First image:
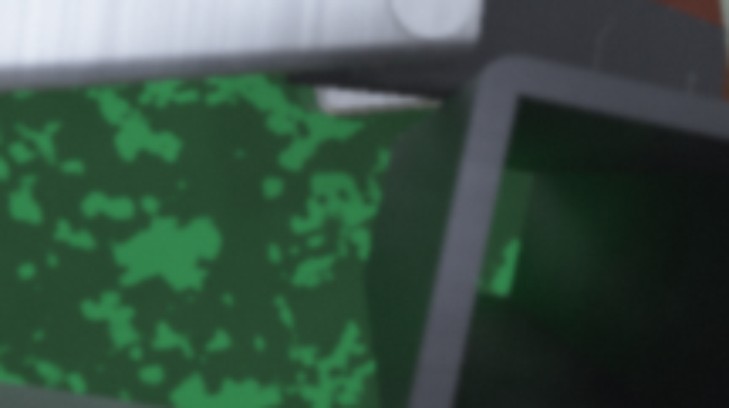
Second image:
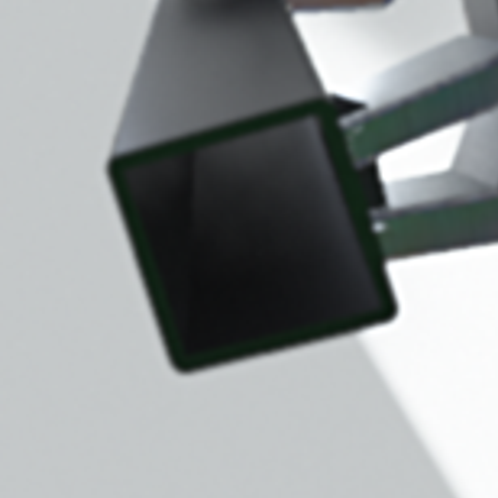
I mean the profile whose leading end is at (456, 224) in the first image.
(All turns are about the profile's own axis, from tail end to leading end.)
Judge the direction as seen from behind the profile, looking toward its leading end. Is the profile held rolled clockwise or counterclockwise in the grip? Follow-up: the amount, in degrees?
6° clockwise
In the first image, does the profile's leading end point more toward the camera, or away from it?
Away
